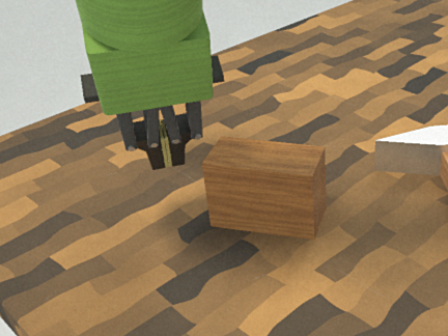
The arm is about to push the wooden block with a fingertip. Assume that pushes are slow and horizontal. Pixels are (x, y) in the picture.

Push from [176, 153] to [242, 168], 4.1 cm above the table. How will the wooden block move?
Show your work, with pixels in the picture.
In the picture, it goes mostly right.
The center of mass is at [267, 187]. Projected to the push's height, it's at [265, 173].
The push's line passes through the center of mass.
Pushing right, through the center of mass, slides it with almost no turn.
Answer: It slides along with almost no turn.
